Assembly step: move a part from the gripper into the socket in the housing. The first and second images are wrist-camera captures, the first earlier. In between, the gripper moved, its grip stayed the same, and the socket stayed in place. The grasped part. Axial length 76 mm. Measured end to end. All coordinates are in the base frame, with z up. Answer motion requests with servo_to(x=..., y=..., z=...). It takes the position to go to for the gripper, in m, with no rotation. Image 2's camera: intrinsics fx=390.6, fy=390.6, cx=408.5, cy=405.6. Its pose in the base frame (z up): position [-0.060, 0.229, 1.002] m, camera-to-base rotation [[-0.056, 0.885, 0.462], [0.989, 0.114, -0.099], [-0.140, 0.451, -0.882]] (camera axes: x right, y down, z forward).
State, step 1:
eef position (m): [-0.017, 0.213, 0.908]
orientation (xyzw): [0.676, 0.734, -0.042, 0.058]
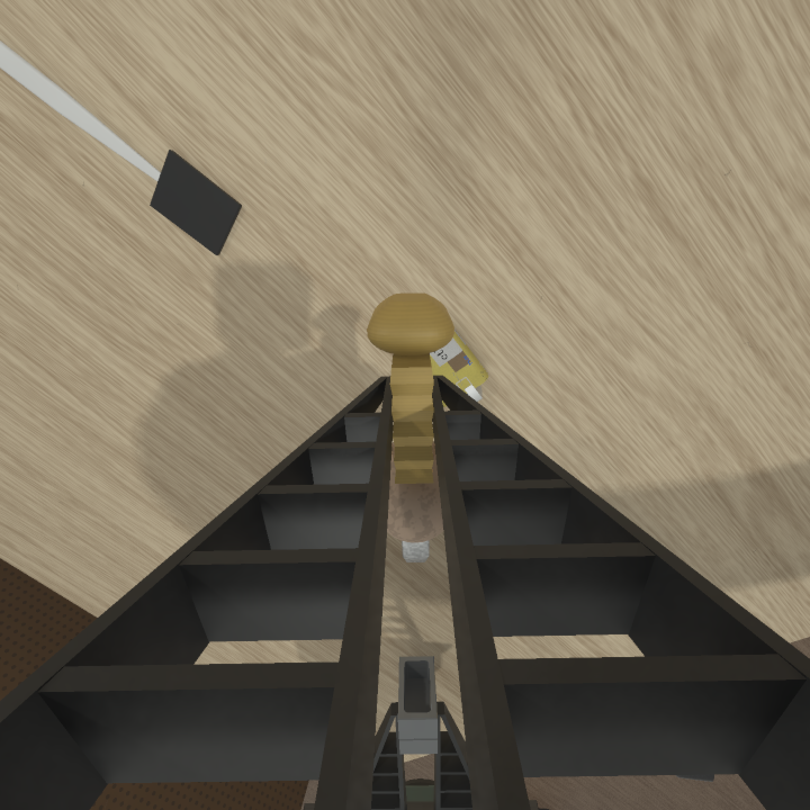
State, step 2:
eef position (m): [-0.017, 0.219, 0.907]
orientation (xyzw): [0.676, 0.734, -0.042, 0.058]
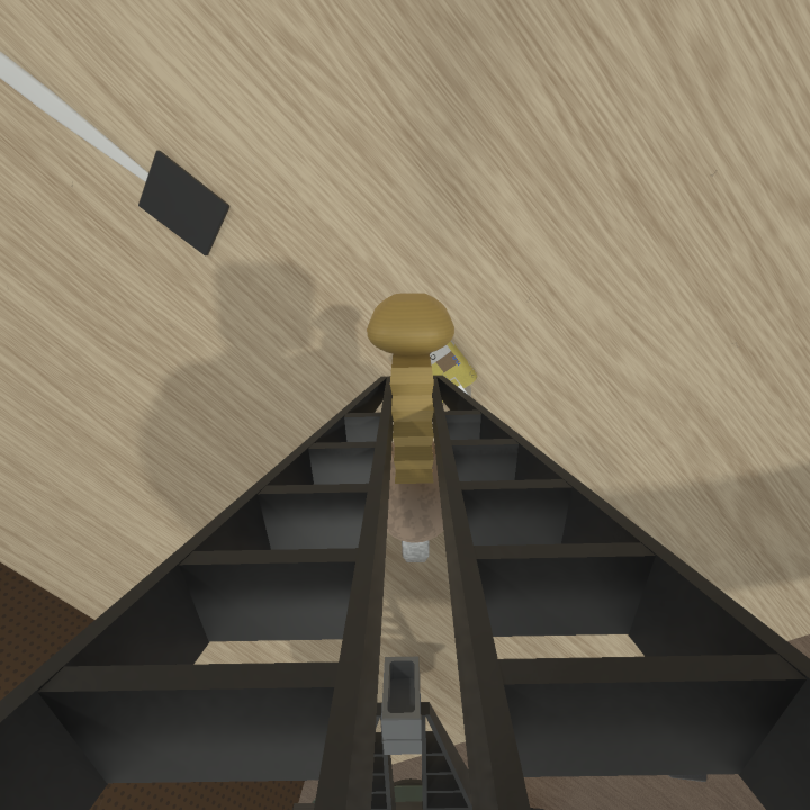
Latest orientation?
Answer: [0.676, 0.734, -0.042, 0.058]
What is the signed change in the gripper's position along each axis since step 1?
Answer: [0.000, 0.006, -0.001]
